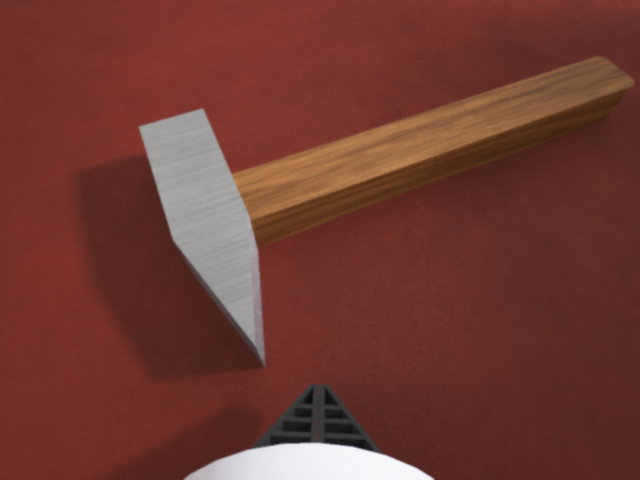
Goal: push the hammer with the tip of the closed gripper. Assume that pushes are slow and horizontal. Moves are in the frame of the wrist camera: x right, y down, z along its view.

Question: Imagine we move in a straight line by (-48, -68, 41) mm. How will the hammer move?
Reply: It slides, and turns clockwise by about 30° (seen from above).

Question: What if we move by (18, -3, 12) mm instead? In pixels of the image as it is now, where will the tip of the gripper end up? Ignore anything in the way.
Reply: (367, 373)

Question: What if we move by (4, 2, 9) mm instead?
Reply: (329, 388)

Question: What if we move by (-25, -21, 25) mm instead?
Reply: (257, 316)
